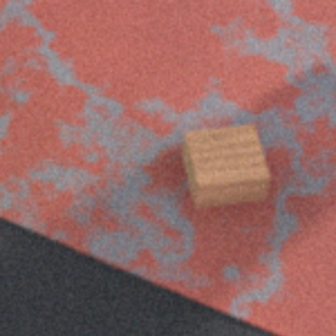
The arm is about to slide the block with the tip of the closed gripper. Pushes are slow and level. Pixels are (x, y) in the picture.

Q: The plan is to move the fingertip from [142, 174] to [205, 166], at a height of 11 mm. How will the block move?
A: It slides along with almost no turn.

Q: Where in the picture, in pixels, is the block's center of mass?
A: [224, 165]

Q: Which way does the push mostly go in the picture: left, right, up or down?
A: right
